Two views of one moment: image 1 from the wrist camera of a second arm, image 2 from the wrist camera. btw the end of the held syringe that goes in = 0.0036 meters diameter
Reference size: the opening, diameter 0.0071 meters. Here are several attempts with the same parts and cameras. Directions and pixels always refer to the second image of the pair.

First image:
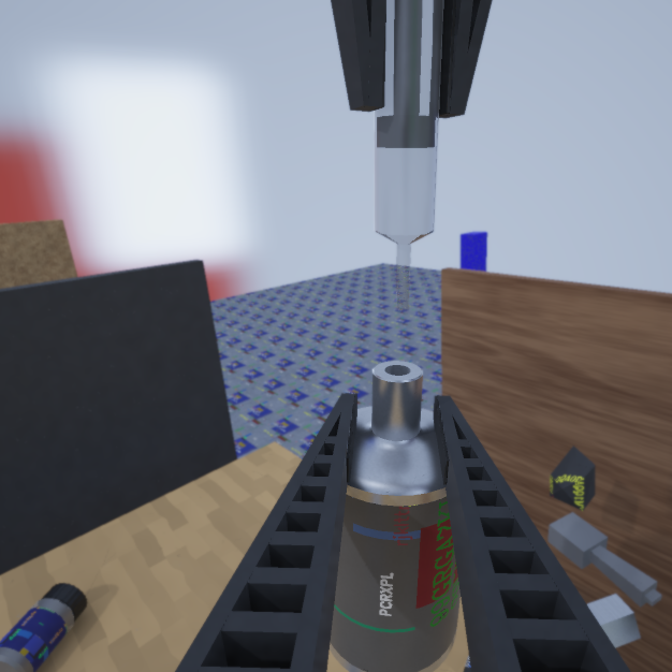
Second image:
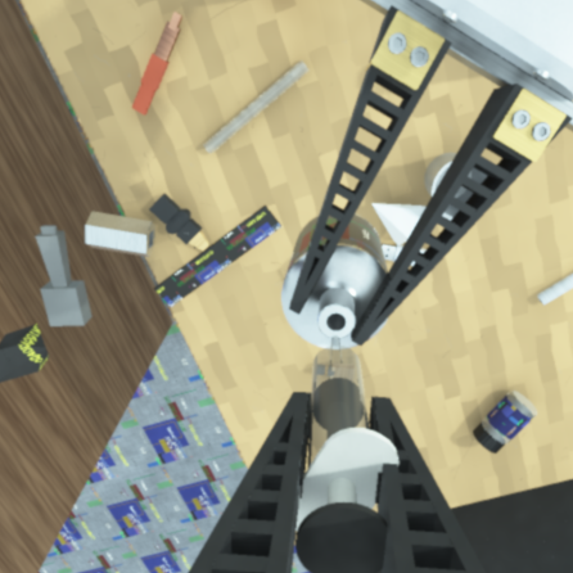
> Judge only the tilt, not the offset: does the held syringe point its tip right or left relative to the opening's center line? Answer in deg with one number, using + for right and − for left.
-2

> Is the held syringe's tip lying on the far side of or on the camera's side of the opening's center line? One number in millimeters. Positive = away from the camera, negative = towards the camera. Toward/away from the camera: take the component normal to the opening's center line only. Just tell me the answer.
-1
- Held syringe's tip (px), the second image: (335, 339)
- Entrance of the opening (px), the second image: (336, 322)
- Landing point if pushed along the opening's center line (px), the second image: (336, 318)
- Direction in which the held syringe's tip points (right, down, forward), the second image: [0.02, -0.37, 0.93]

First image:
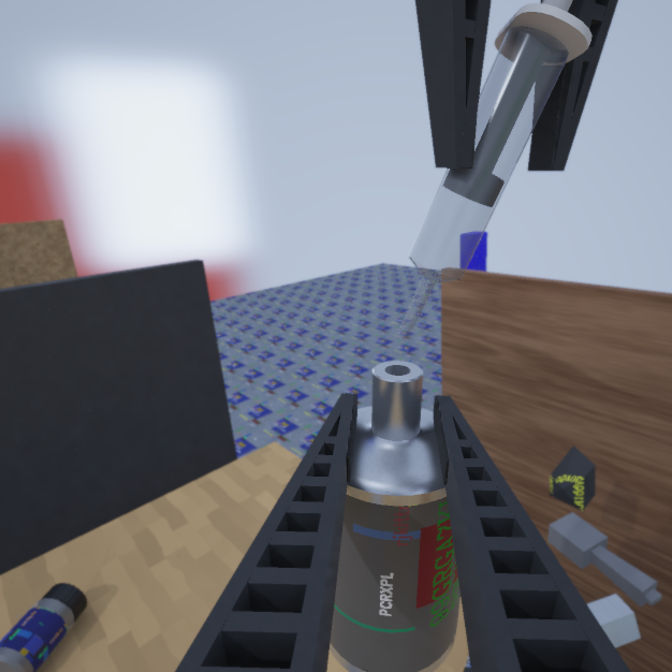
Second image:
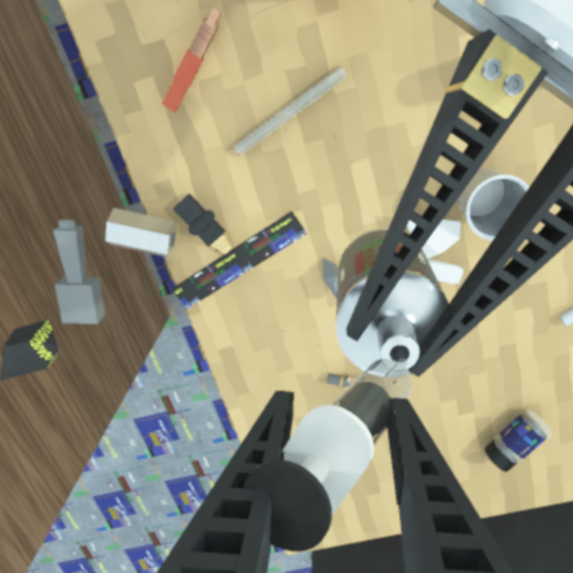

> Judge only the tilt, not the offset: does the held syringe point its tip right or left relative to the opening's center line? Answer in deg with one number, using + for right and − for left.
+17

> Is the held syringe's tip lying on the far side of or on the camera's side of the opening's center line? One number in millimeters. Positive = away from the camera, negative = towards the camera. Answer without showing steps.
-2
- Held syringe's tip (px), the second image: (403, 362)
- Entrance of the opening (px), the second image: (399, 353)
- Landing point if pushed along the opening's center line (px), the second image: (400, 348)
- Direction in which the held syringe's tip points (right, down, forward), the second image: [0.39, -0.22, 0.90]

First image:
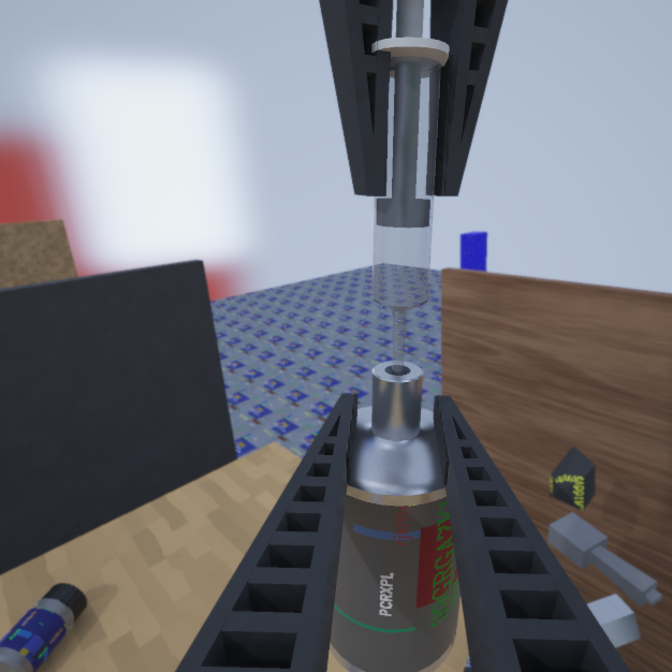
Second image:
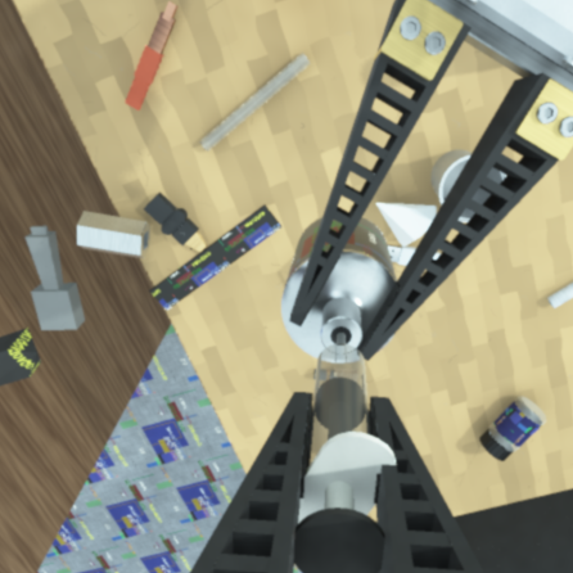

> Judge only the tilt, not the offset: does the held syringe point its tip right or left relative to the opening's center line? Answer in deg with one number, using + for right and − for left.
0

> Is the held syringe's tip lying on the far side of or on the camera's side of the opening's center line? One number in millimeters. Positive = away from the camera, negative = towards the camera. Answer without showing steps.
0
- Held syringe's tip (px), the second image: (341, 336)
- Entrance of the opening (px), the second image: (341, 336)
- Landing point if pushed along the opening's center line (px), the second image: (341, 336)
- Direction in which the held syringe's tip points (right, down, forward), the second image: [0.05, -0.40, 0.92]

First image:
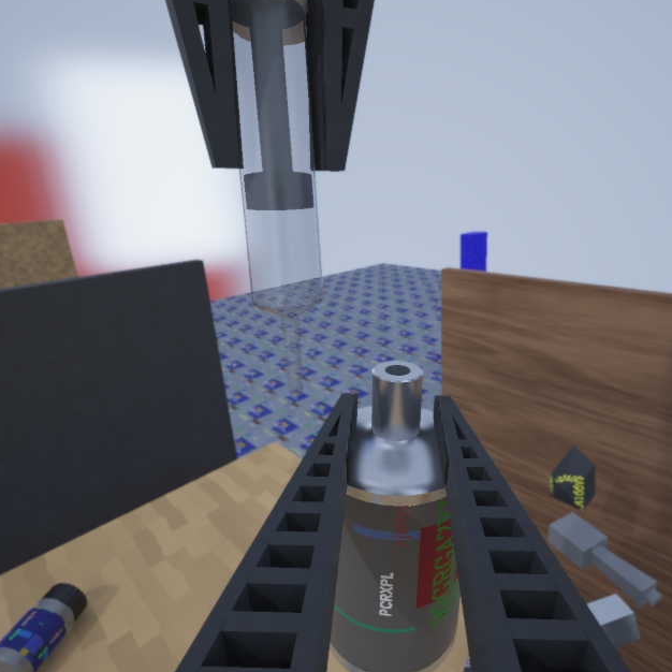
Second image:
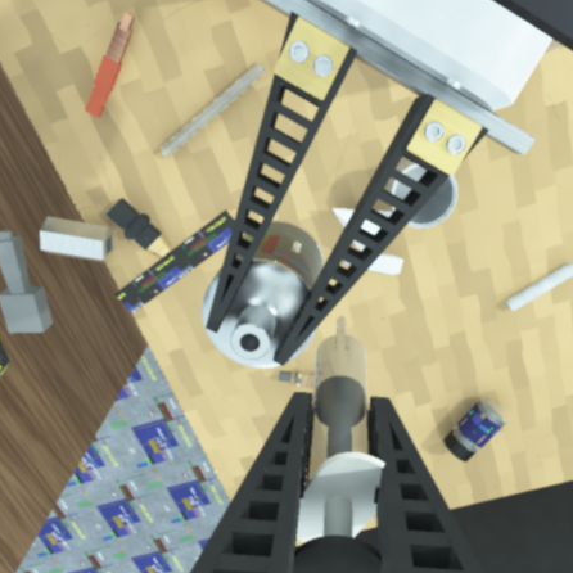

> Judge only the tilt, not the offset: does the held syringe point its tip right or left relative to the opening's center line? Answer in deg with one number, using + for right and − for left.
-1

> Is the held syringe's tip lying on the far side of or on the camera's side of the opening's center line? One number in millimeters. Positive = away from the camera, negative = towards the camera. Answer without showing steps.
-18
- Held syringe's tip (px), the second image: (341, 319)
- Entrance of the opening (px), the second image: (249, 342)
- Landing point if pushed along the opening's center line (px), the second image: (341, 313)
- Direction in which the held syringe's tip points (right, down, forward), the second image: [0.05, -0.52, 0.86]

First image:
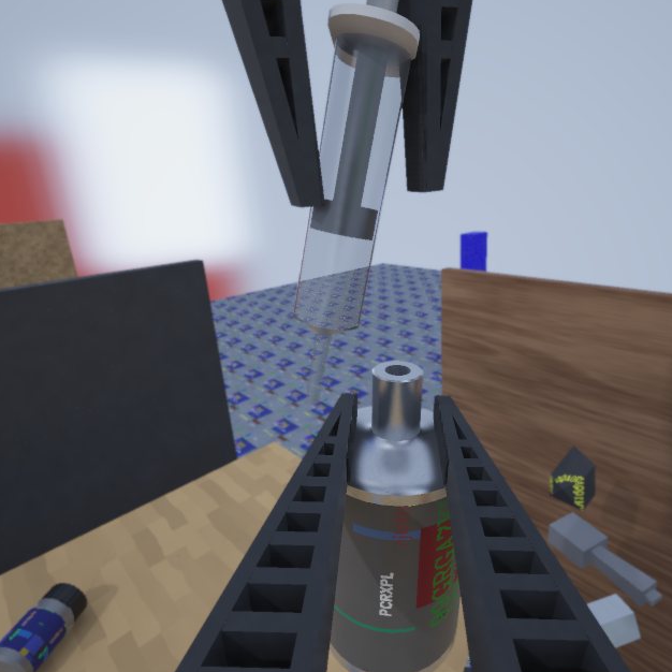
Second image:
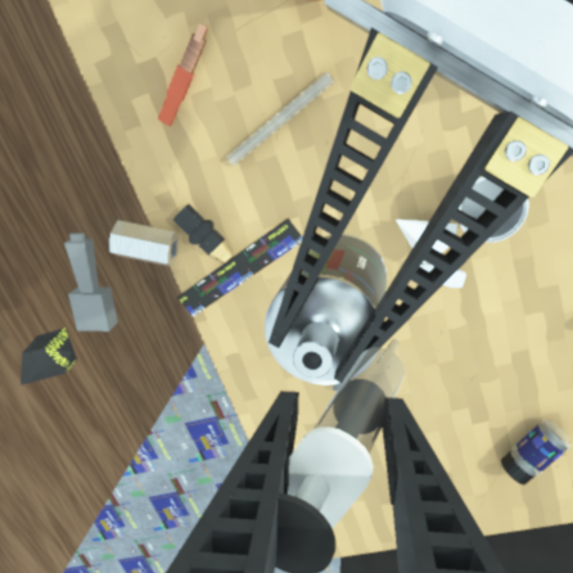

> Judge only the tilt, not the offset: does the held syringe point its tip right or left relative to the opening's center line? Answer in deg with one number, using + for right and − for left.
+11

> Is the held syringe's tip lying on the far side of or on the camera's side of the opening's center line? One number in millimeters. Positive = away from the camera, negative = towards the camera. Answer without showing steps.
-13
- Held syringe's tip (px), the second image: (395, 342)
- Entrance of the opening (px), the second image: (312, 360)
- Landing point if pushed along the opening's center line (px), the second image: (395, 342)
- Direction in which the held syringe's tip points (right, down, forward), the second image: [0.35, -0.36, 0.87]

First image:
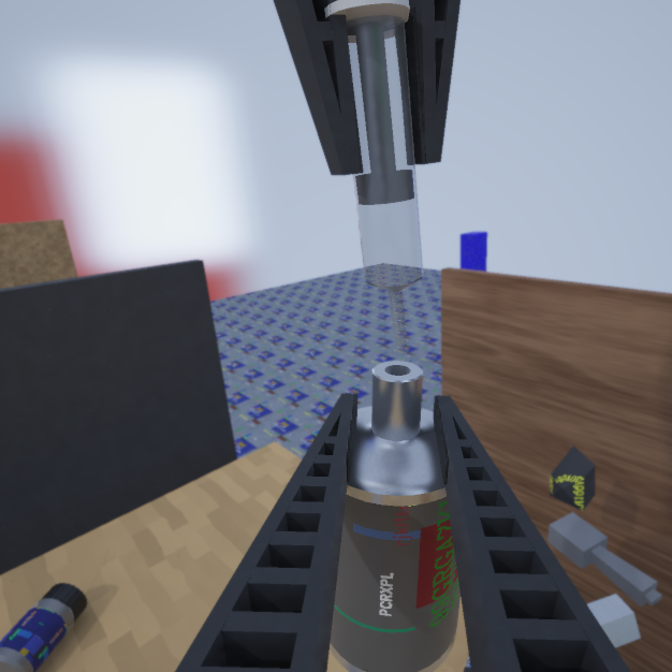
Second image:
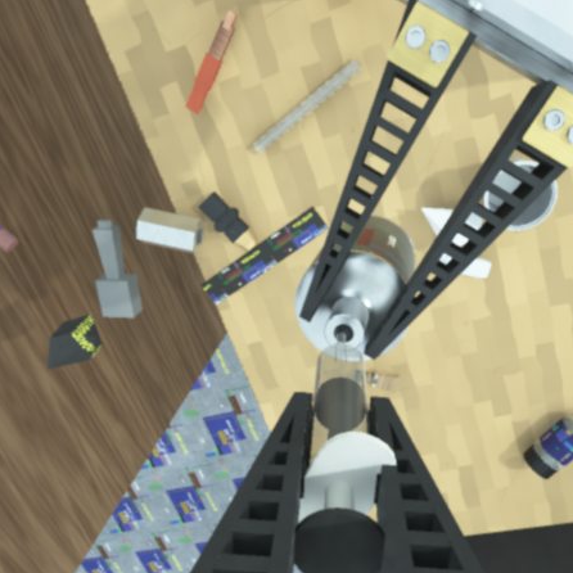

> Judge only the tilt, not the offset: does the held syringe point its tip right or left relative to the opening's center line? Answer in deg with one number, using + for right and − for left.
-8

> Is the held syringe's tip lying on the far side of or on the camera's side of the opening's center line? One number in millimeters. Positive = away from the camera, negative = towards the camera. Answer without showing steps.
-2
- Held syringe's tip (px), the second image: (341, 336)
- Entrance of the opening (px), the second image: (343, 333)
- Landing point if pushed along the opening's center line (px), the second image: (343, 328)
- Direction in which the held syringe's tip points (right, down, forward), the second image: [0.05, -0.40, 0.92]
